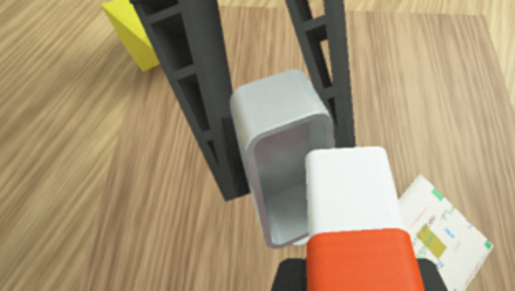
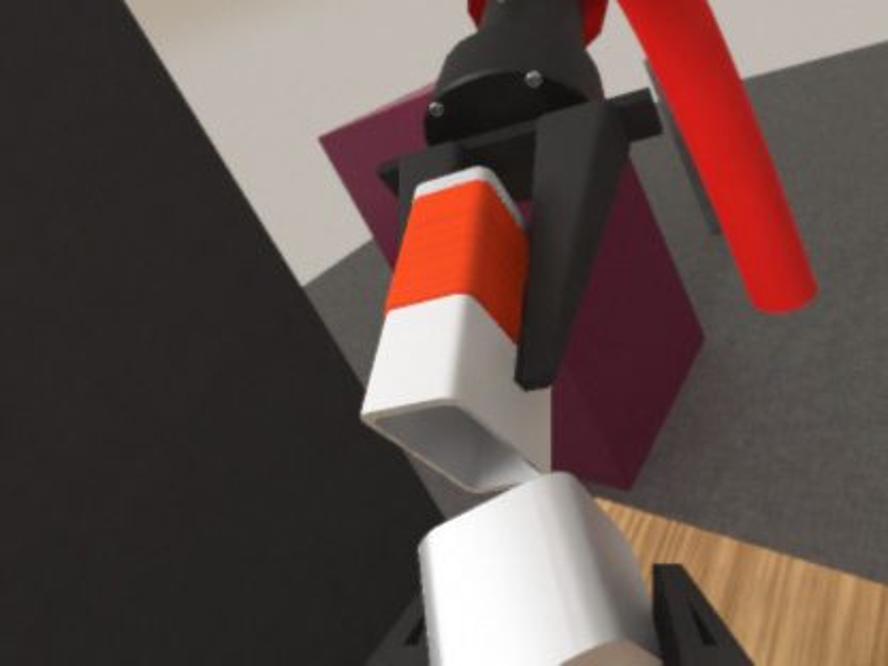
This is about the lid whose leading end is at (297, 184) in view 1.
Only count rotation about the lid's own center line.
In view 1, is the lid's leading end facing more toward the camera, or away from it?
Toward
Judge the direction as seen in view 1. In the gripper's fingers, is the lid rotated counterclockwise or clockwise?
Clockwise
